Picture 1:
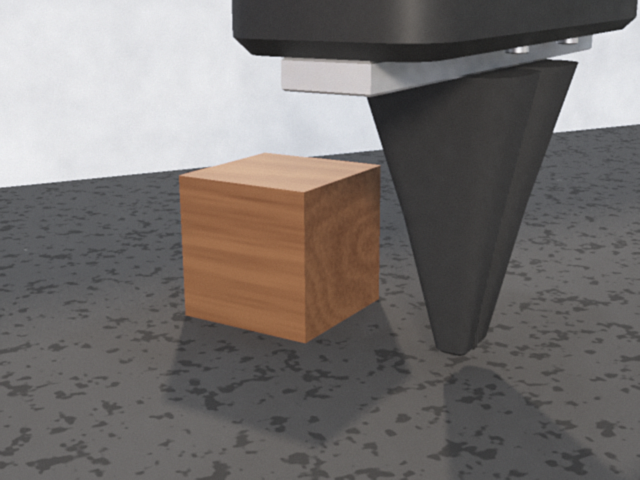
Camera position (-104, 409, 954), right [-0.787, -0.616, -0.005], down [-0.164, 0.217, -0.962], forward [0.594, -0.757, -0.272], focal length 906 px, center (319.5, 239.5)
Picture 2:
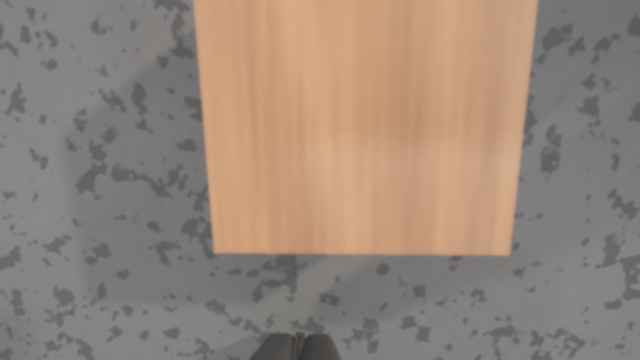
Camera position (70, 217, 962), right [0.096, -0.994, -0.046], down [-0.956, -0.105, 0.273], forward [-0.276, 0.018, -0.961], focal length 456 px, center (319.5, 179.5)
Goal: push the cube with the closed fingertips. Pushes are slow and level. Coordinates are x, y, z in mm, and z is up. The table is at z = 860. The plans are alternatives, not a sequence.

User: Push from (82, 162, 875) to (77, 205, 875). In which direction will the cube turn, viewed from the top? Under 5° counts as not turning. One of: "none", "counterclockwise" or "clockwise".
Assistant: counterclockwise

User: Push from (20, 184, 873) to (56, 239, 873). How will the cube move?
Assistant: It slides, and turns clockwise by about 20° (seen from above).

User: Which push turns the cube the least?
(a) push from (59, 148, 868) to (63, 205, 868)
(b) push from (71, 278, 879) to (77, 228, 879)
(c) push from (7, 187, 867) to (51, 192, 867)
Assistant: (a)
